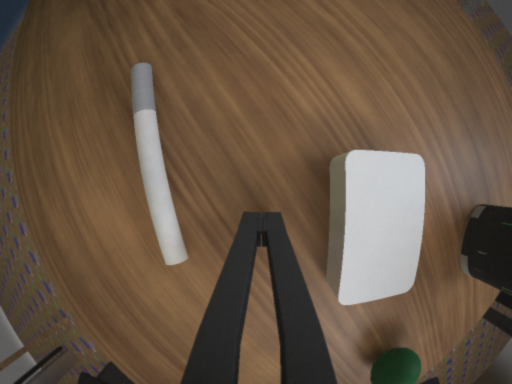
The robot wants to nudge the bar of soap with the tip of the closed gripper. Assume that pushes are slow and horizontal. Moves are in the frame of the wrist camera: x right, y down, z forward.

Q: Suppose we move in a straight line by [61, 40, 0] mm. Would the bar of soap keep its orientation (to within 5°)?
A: No
